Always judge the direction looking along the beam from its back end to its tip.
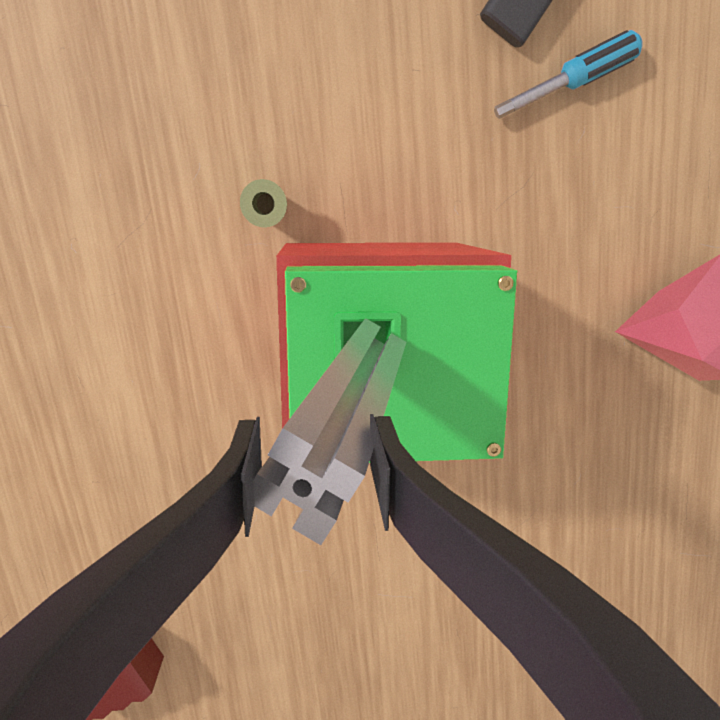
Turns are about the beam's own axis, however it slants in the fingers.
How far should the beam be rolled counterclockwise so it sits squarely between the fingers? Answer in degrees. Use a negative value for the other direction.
29.0
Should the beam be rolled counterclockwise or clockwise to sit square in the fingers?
Counterclockwise
